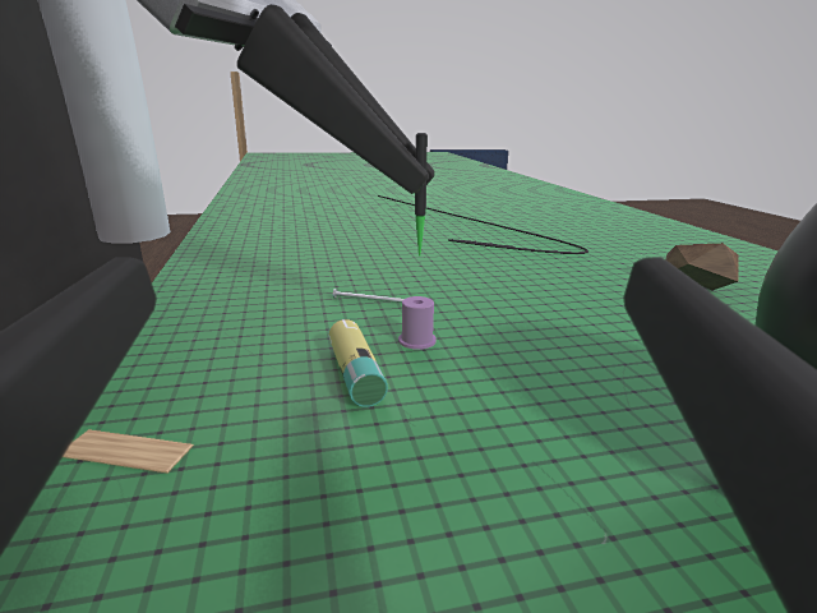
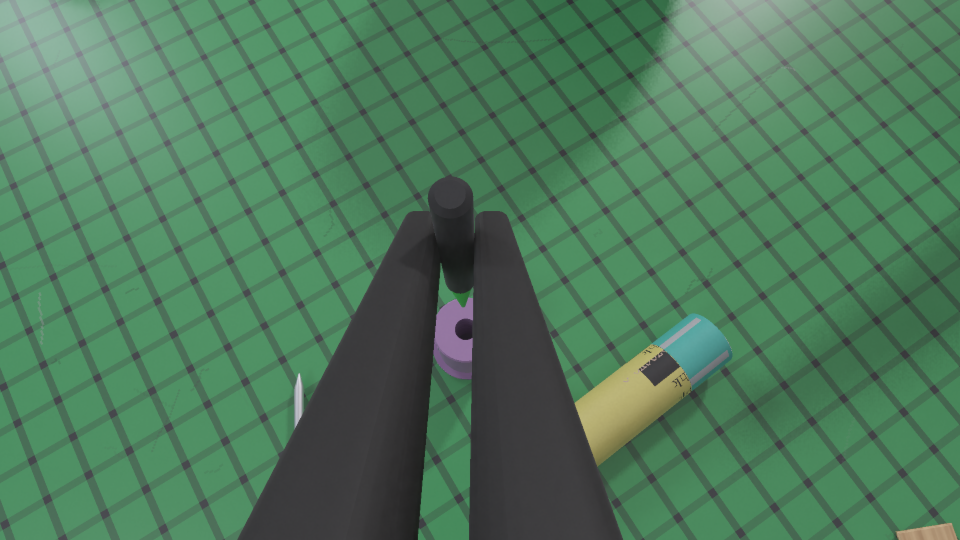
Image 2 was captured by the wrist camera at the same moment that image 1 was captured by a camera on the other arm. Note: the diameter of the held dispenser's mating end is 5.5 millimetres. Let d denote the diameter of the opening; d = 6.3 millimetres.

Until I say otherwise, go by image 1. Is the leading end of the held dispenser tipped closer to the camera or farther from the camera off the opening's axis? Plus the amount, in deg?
0°

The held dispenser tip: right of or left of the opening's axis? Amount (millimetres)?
0 mm

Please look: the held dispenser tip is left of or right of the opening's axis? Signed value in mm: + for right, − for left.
0
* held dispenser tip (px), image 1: (419, 255)
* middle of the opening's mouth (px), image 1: (418, 301)
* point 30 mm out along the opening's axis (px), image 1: (419, 253)
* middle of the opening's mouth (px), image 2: (465, 329)
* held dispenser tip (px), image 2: (463, 305)
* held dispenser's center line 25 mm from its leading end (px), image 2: (459, 277)
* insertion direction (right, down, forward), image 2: [0.00, 0.29, 0.96]
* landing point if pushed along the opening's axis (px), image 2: (465, 328)
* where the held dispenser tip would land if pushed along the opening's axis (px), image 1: (418, 301)
